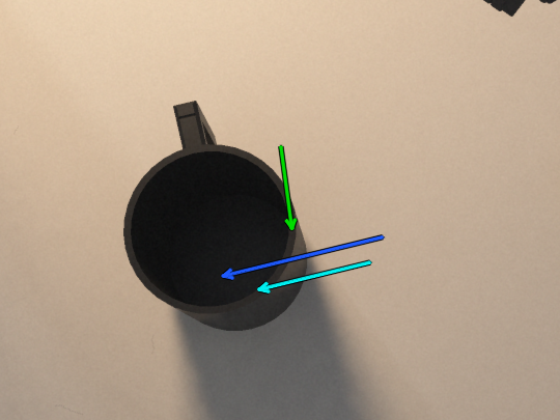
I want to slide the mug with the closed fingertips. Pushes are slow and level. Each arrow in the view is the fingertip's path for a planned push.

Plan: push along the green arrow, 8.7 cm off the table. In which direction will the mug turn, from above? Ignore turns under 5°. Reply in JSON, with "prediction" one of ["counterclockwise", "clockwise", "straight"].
{"prediction": "clockwise"}
